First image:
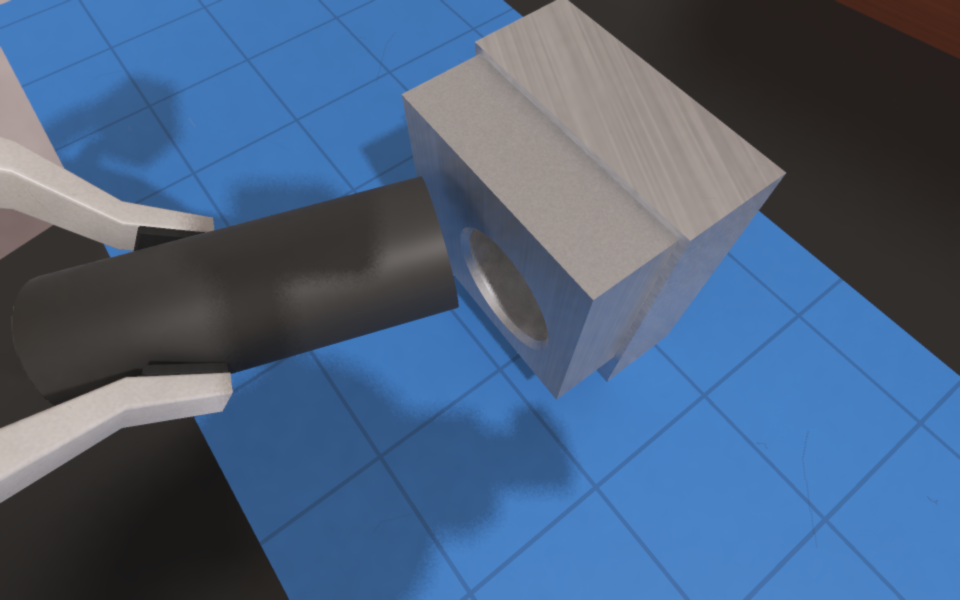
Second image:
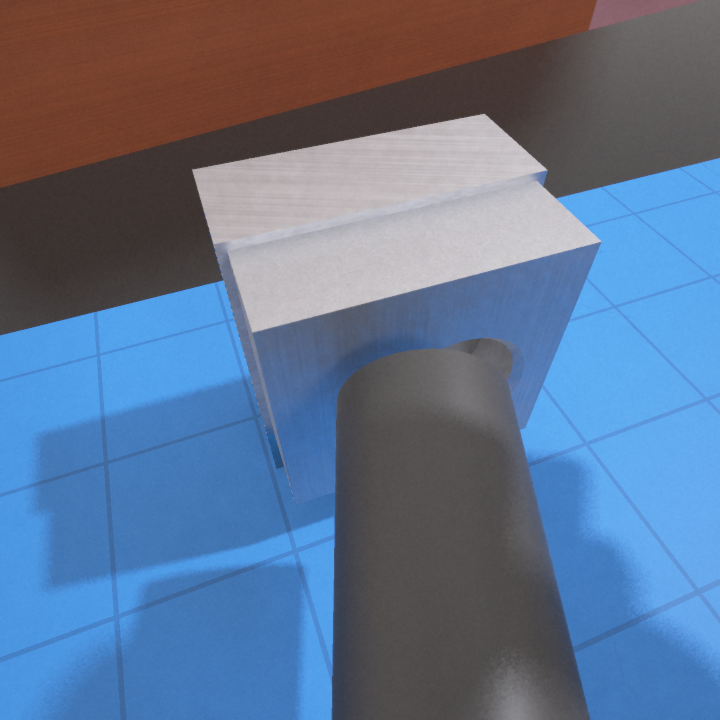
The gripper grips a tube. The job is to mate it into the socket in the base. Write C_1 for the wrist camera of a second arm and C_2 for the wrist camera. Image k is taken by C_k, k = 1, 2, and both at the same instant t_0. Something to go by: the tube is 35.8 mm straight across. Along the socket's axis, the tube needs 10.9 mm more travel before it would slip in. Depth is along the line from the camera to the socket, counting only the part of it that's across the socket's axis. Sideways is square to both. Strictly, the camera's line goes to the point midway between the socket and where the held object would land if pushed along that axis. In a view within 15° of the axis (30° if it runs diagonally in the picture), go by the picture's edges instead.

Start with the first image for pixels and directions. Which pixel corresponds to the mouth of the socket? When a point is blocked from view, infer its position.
x=502, y=290

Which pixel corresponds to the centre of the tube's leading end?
x=439, y=243

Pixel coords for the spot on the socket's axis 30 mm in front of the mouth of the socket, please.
x=415, y=347

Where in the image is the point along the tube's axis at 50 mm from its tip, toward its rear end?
x=250, y=295

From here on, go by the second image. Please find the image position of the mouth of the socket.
x=448, y=397

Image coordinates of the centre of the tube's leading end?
x=422, y=404

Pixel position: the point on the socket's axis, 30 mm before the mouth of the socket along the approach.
x=509, y=502

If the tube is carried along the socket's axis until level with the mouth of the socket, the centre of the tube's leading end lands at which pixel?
x=402, y=366

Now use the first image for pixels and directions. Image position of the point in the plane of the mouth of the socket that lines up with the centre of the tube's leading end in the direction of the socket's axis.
x=472, y=222

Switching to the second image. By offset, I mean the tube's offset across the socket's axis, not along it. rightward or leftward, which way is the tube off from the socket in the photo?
leftward

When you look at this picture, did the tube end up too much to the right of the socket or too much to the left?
left

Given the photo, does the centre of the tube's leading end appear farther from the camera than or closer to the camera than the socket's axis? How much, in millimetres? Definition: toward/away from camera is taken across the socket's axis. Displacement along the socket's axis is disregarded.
closer, 22.0 mm

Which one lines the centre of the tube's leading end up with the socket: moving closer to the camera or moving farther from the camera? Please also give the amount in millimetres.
farther, 22.0 mm

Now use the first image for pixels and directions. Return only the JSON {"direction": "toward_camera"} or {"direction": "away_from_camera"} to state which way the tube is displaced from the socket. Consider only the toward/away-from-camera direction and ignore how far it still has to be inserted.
{"direction": "toward_camera"}
